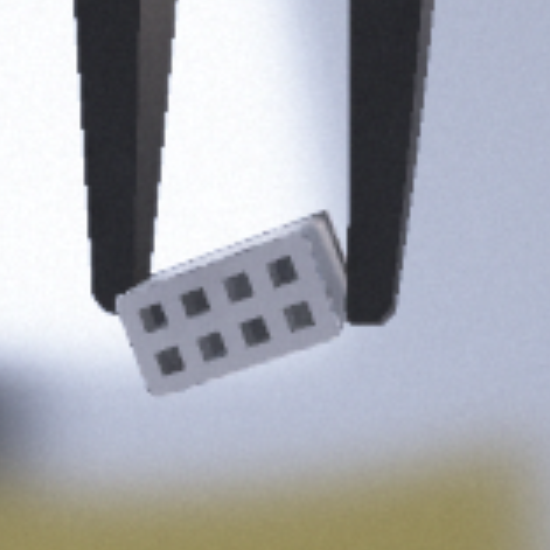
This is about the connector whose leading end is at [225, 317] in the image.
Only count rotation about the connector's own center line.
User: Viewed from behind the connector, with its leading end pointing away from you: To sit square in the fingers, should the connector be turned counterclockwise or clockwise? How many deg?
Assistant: Counterclockwise, 21°
